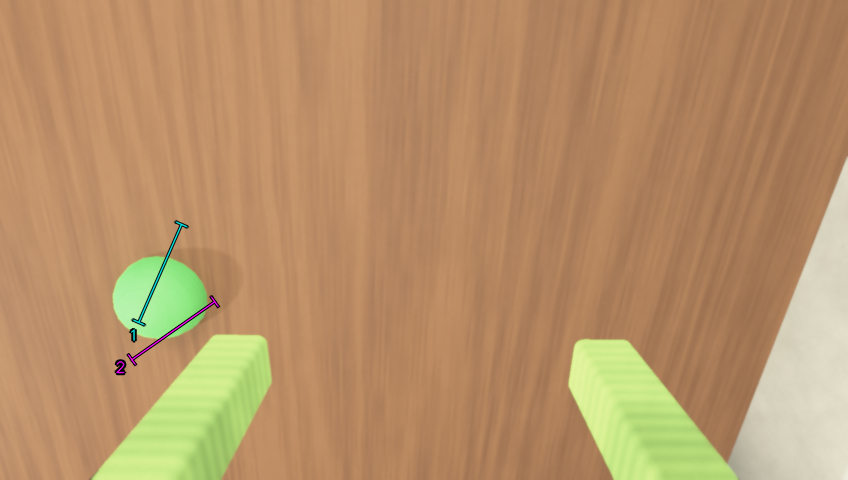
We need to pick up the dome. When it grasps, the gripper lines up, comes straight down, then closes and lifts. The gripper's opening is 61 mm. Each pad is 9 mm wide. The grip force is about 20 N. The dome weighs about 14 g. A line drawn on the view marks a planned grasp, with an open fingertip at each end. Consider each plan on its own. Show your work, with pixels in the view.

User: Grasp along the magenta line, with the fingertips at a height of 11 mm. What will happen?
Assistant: Open fingertips: (131, 359) and (214, 301)
Way in: clear.
The fingers overlap it by 8 mm from their tips.
They meet a corner or a slope.
That's too steep for friction to hold.
Answer: It slips out of the fingers as they lift.

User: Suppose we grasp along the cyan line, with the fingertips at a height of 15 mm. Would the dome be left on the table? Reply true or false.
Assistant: Open fingertips: (138, 322) and (181, 224)
Way in: a finger hits the dome at (133, 328).
Answer: true
